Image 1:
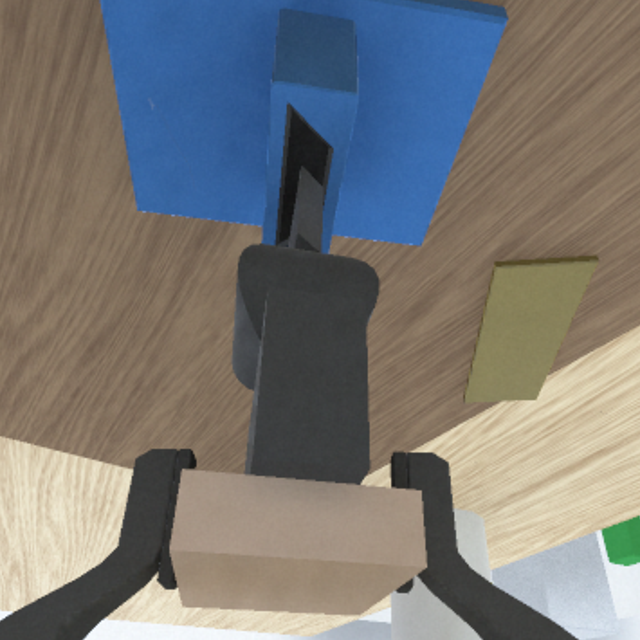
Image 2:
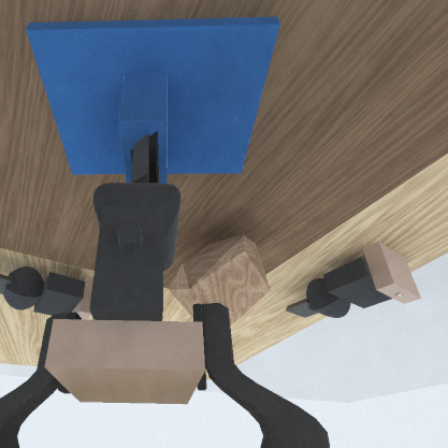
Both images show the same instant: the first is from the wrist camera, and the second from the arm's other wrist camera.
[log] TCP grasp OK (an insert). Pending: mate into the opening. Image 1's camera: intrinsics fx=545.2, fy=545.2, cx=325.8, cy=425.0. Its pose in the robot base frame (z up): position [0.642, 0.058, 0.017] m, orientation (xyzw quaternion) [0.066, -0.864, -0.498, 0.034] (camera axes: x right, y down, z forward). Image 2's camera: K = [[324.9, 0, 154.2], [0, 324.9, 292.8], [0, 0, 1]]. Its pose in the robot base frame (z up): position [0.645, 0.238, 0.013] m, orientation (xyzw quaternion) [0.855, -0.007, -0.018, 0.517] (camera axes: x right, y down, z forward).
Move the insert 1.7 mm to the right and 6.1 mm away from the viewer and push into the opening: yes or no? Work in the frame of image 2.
No. Roll the insert 2.2° anticlockwise, as seen from its back end. Then make that move, and push it straight in.
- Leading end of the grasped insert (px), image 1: (304, 217)
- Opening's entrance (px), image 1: (303, 189)
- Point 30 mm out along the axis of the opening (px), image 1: (299, 283)
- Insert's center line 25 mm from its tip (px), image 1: (300, 295)
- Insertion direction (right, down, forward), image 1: [0.01, -0.86, 0.50]
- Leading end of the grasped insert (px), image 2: (142, 164)
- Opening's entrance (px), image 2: (145, 173)
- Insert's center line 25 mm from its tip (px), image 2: (139, 211)
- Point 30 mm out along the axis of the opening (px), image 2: (142, 230)
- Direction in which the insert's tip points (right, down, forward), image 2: [0.02, -0.87, 0.48]
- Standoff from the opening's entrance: 1.9 mm
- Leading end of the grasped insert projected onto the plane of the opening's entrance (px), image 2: (142, 161)
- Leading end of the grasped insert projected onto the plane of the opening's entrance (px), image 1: (304, 212)
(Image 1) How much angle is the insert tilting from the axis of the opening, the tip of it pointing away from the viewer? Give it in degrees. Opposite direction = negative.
-1.3
